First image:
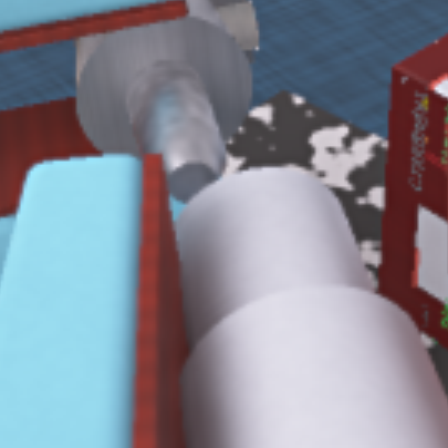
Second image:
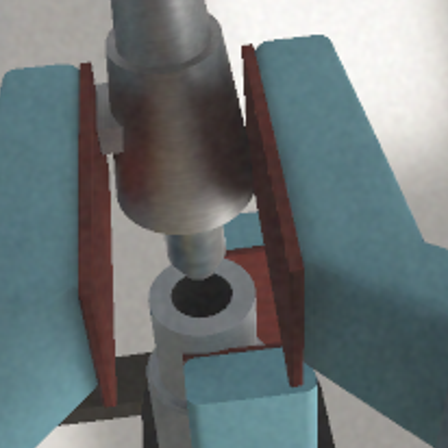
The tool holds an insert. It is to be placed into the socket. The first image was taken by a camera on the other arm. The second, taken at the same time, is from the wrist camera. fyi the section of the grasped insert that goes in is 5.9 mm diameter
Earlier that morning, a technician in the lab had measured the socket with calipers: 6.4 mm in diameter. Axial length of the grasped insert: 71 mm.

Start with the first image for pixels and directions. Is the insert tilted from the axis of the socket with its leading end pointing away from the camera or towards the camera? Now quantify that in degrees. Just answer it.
towards, 2 degrees

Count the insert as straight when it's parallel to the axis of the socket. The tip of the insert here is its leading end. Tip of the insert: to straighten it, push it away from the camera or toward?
Away

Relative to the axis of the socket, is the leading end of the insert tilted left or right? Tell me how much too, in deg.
right, 1 degree
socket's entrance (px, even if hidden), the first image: (257, 243)
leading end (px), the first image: (191, 183)
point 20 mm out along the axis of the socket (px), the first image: (206, 80)
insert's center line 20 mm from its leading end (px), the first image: (149, 44)
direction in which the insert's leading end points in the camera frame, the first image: [0.20, 0.49, -0.85]
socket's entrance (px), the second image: (201, 294)
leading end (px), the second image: (199, 267)
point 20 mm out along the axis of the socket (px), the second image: (188, 159)
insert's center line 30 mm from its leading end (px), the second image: (162, 29)
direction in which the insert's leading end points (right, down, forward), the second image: [0.16, 0.83, 0.53]
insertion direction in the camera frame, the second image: [0.12, 0.84, 0.52]
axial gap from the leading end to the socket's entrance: 7.8 mm
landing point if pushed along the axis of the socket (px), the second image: (203, 315)
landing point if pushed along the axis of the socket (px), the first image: (211, 253)

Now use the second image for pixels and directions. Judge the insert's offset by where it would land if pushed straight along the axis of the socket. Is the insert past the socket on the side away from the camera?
No
